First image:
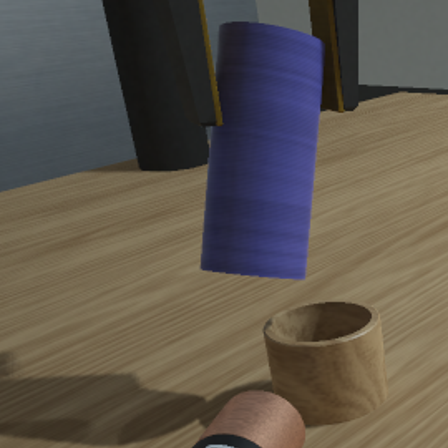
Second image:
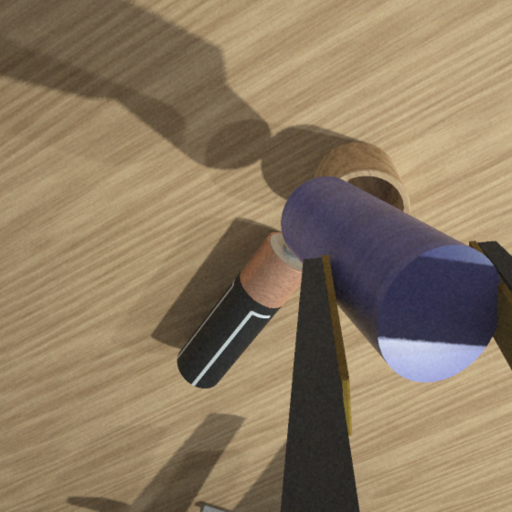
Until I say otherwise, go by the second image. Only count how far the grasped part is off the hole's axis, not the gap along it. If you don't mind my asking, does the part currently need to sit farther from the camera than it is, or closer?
farther

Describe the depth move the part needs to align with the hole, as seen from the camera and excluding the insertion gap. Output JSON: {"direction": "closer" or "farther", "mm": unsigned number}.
{"direction": "farther", "mm": 9.2}

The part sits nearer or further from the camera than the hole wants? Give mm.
Nearer, 9.2 mm.

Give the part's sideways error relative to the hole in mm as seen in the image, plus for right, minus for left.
-13.0 mm

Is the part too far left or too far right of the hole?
left

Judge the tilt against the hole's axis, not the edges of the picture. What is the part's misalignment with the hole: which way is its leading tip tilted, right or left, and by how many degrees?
Left, 19 degrees

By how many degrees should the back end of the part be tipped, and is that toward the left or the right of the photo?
19°, toward the left.

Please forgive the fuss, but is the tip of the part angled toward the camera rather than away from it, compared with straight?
No

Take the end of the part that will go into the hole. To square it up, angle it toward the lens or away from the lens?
Toward the lens
